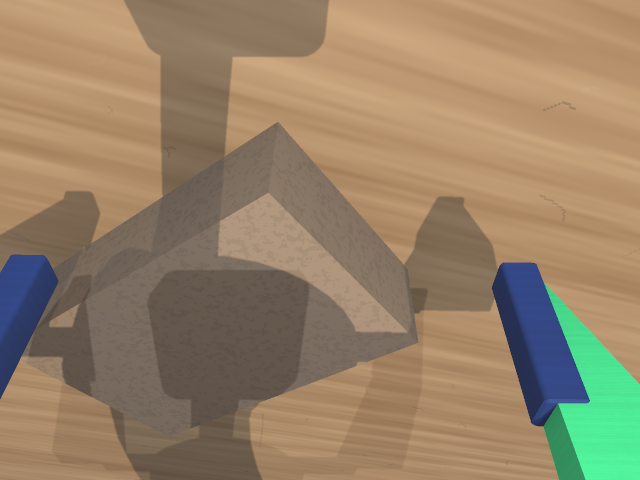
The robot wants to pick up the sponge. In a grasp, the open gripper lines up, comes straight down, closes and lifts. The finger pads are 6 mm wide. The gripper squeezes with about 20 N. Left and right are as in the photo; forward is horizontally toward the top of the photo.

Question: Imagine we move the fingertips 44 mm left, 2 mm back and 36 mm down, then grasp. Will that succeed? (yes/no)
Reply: no

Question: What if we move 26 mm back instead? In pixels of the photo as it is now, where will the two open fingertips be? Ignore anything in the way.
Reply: [91, 341] and [470, 347]
